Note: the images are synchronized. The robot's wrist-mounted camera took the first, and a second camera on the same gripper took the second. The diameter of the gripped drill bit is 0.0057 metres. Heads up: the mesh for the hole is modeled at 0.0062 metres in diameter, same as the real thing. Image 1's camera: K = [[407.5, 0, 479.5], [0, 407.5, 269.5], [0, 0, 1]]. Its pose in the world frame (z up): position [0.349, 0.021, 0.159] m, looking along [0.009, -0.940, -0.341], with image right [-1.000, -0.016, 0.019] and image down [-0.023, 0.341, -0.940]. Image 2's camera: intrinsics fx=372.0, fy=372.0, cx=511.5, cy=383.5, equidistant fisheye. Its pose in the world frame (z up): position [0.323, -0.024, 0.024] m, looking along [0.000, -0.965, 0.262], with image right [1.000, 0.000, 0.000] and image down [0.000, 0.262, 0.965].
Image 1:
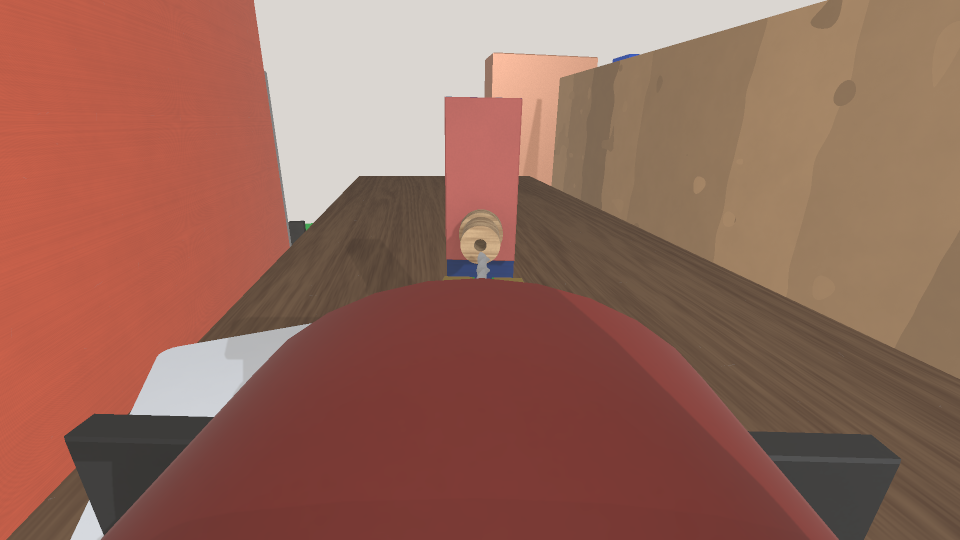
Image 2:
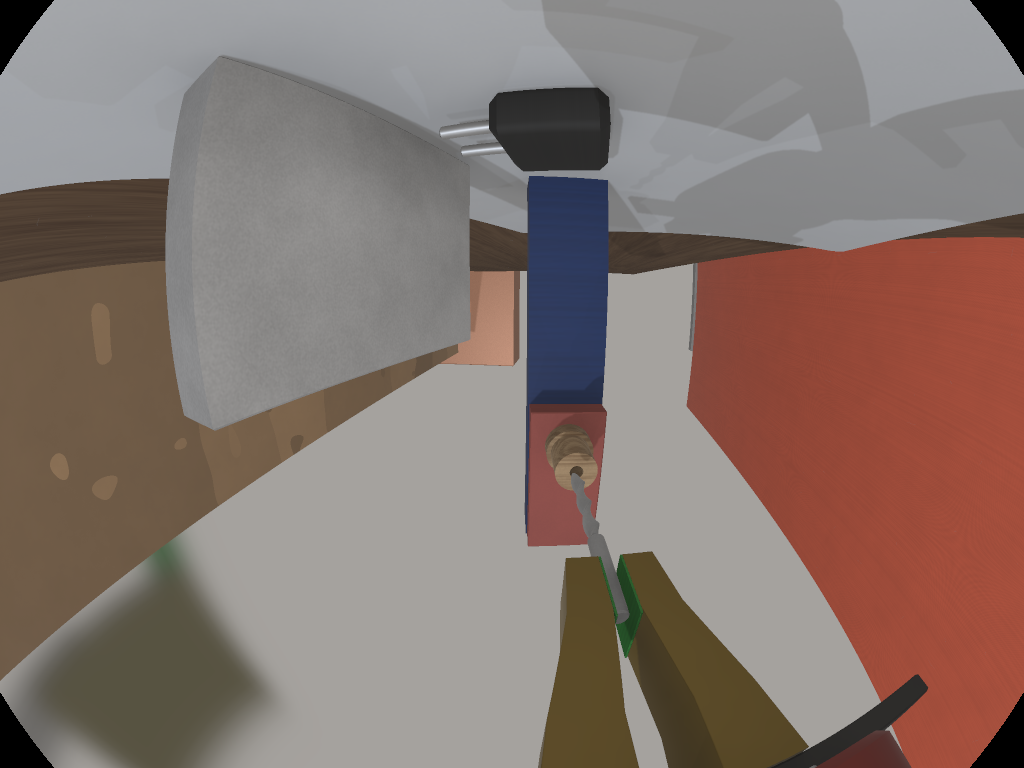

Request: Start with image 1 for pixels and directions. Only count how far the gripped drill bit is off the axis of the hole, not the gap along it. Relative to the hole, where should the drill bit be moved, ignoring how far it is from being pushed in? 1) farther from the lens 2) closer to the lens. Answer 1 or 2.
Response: 2
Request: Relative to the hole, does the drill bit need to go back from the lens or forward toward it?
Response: Forward toward the lens, 2.6 mm.
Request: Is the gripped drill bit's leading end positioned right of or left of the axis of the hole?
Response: Right
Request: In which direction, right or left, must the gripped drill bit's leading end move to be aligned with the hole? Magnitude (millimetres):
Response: Left, 1.8 mm
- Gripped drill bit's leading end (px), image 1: (483, 256)
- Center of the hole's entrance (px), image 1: (480, 245)
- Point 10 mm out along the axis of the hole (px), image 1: (479, 251)
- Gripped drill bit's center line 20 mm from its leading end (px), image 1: (483, 271)
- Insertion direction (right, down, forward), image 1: [0.02, -0.34, 0.94]
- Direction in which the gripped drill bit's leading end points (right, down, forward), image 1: [0.02, -0.34, 0.94]
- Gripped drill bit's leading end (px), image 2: (576, 477)
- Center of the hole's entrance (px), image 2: (576, 472)
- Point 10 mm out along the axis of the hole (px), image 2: (580, 483)
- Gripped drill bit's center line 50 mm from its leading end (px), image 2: (601, 557)
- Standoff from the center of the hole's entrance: 9.5 mm
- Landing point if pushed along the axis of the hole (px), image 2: (573, 467)
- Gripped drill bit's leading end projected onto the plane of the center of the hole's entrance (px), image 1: (483, 250)
